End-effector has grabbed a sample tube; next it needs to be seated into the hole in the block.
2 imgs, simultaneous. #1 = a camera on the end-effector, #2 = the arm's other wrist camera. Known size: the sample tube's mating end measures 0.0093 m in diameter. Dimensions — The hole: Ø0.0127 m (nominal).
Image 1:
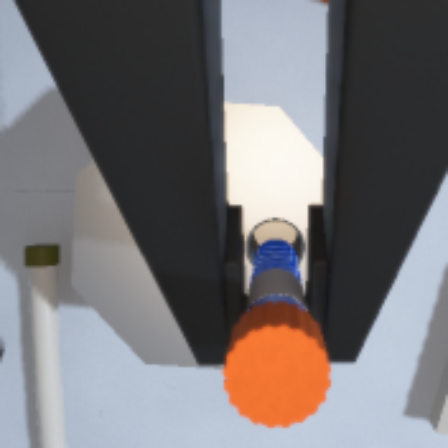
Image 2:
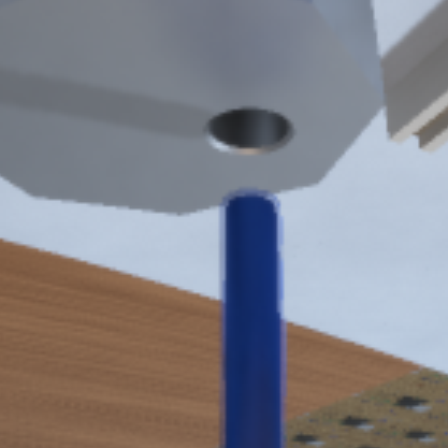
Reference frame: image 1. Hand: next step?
It's lined up and straight, so guide it straight in.
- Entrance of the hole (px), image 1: [275, 247]
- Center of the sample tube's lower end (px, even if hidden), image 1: [275, 258]
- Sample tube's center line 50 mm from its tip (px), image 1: [276, 296]
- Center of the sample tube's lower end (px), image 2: [250, 201]
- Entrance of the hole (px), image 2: [249, 132]
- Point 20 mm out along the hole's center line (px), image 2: [253, 247]
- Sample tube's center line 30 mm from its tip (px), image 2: [253, 389]
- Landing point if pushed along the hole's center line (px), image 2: [247, 136]
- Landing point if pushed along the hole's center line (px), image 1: [275, 251]
